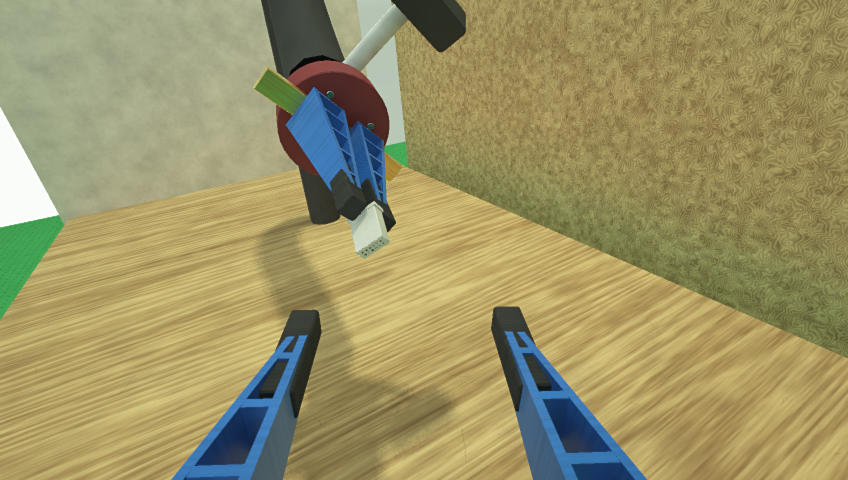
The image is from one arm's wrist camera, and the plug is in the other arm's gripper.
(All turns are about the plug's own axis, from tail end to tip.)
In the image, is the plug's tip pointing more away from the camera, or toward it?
Toward

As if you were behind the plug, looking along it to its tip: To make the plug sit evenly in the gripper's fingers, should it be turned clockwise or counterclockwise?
Clockwise
